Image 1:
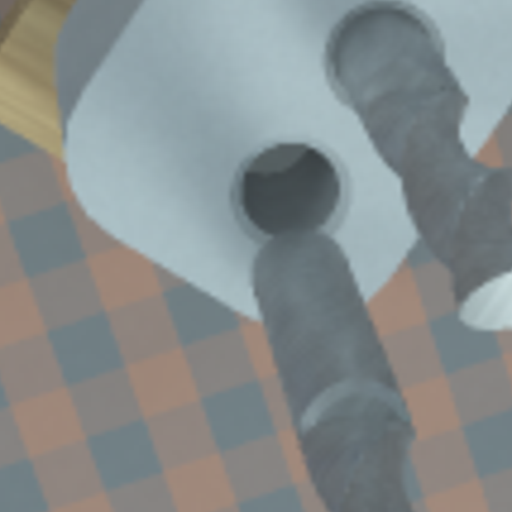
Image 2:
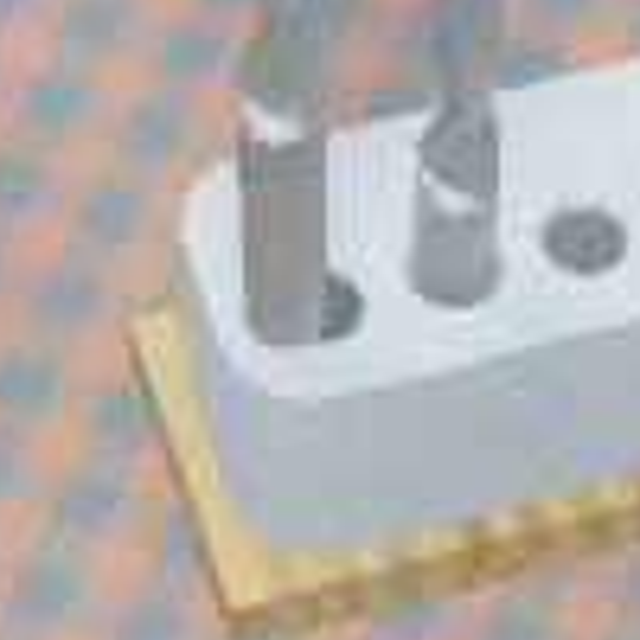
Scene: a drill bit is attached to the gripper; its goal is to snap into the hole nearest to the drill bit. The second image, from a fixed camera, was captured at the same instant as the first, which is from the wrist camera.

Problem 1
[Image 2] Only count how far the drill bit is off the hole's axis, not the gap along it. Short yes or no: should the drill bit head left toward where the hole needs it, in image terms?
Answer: No
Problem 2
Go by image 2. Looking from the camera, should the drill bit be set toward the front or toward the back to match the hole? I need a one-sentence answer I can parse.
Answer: It should be set toward the back.
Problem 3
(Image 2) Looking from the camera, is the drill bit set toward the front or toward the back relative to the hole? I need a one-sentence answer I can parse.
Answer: It is set toward the front.
